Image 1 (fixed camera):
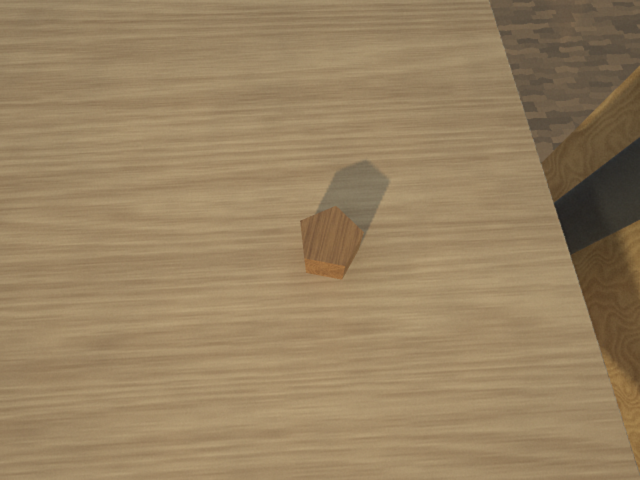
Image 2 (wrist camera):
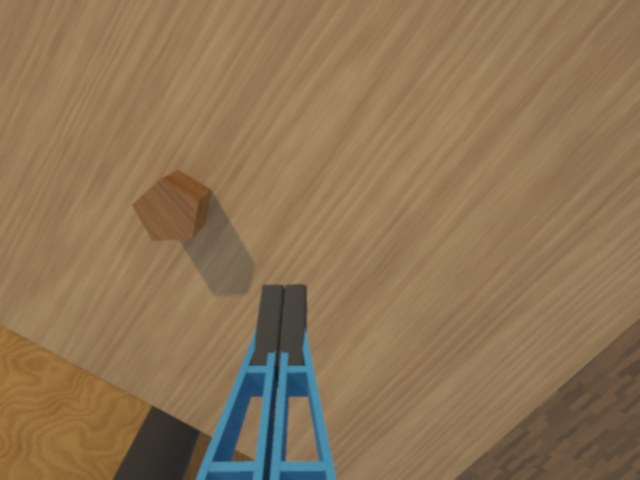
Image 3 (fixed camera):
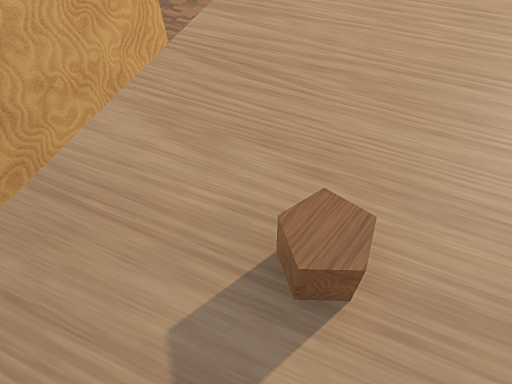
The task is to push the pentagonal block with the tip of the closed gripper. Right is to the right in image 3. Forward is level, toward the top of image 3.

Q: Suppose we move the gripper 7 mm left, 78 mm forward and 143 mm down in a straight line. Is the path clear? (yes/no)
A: no
